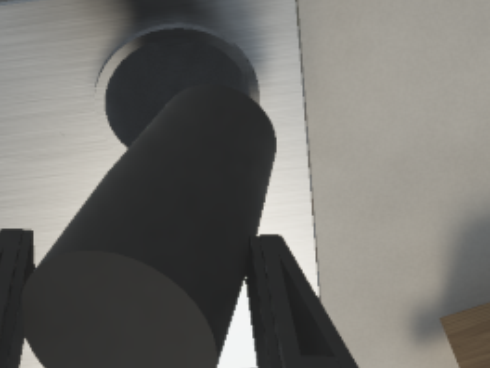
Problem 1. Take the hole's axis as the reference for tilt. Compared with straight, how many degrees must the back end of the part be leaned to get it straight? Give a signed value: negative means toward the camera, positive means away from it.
+2°
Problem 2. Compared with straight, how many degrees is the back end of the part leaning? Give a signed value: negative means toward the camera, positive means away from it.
-2°
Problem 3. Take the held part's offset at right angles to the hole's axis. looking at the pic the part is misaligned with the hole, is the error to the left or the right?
to the right
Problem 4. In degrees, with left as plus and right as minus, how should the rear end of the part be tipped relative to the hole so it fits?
-18°
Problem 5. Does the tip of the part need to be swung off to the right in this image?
No.
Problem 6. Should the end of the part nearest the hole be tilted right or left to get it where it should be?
left
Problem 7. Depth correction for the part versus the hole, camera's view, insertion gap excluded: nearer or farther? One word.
nearer
